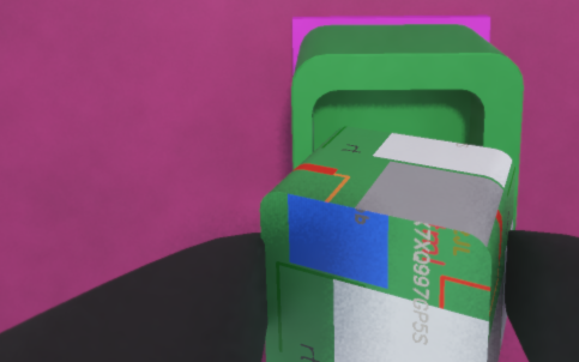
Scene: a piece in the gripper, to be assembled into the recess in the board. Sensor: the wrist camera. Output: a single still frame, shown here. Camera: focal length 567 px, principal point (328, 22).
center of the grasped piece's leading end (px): (416, 222)
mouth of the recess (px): (397, 171)
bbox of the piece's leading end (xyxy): [332, 123, 517, 328]
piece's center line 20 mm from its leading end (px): (391, 270)
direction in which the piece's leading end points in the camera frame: [0.41, -0.19, 0.89]
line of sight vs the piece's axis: 34°
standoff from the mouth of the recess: 28 mm
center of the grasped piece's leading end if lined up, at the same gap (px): (411, 222)
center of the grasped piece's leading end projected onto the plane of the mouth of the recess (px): (402, 171)
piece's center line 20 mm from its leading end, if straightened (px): (431, 274)
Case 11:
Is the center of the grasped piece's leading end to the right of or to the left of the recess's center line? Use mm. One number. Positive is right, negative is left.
1
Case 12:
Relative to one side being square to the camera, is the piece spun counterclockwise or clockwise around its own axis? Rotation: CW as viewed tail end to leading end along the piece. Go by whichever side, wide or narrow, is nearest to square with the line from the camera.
counterclockwise
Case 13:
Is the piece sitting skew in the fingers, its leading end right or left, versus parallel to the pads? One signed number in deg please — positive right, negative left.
24
